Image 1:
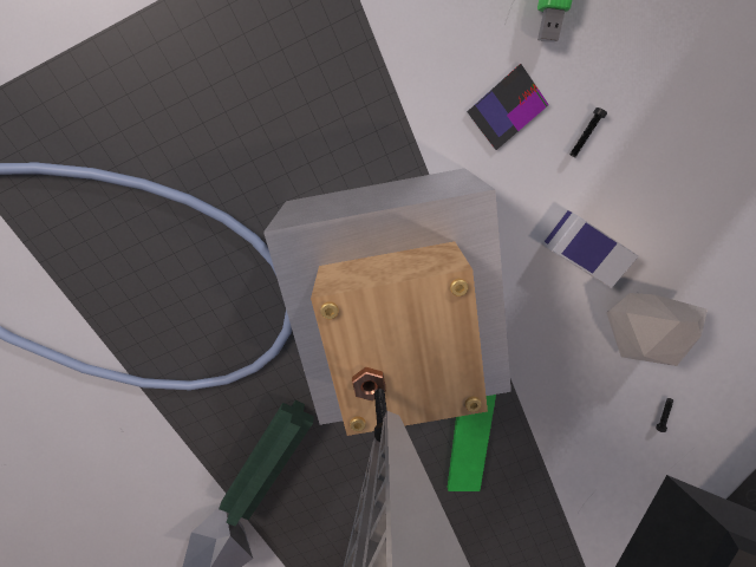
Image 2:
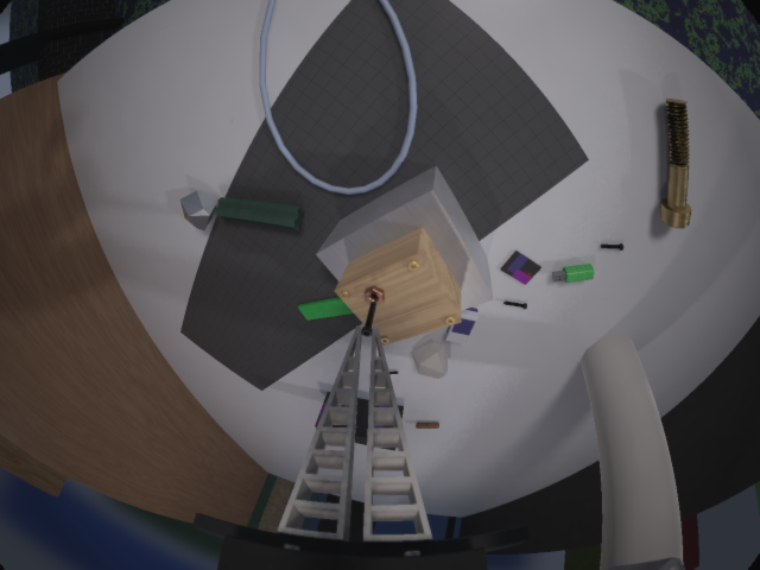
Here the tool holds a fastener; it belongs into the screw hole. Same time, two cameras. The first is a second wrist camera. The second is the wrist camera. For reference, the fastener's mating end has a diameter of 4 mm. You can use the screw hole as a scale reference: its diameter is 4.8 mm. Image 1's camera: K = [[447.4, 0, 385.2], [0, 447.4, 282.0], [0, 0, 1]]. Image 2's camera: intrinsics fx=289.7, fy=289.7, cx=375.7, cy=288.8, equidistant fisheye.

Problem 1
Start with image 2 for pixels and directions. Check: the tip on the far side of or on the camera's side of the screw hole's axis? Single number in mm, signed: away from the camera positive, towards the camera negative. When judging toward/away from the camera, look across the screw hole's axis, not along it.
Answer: +4
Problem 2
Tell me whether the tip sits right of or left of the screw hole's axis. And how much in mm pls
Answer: right, 1 mm
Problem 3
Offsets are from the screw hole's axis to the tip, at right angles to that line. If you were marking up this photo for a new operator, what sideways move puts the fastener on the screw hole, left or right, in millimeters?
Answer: Left, 1 mm
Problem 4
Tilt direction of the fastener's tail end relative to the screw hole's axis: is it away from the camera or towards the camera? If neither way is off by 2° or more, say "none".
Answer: none
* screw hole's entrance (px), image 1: (369, 387)
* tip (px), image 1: (379, 392)
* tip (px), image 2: (373, 304)
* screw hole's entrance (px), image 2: (373, 297)
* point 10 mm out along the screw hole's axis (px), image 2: (369, 308)
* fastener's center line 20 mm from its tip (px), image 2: (367, 327)
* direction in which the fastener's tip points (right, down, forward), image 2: [0.16, -0.63, 0.76]
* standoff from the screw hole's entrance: 1 mm
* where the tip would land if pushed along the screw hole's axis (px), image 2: (374, 302)
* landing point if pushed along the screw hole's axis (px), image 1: (379, 390)
